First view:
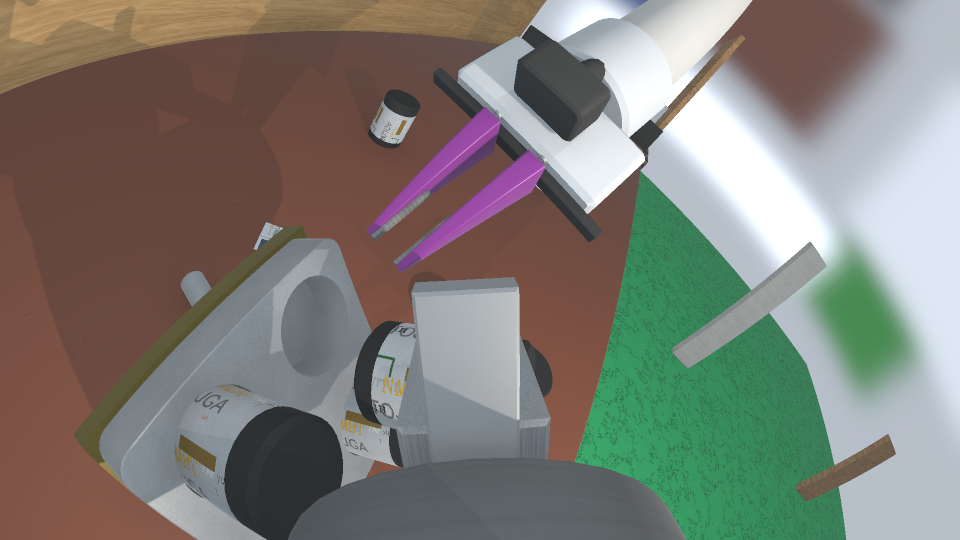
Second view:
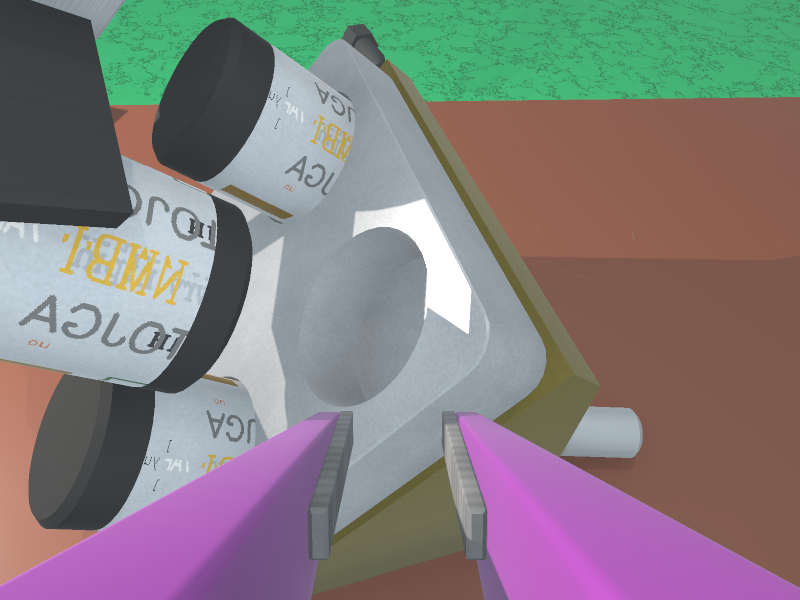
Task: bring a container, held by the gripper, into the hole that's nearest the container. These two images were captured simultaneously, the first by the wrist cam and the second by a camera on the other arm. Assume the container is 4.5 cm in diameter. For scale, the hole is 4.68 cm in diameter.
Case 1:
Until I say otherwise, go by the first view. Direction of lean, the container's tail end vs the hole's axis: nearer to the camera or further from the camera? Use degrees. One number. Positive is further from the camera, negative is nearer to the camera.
1
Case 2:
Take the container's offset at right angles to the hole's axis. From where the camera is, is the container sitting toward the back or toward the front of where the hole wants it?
back
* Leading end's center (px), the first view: [381, 371]
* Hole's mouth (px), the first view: [317, 326]
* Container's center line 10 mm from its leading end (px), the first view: [401, 375]
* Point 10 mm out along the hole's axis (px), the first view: [334, 329]
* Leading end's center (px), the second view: [203, 298]
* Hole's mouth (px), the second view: [357, 313]
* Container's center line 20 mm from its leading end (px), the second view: [114, 270]
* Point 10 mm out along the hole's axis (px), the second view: [327, 301]
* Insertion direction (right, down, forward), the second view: [0.68, 0.30, 0.67]
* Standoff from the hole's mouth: 33 mm
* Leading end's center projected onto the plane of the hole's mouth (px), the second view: [313, 335]
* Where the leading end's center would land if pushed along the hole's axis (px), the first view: [324, 359]
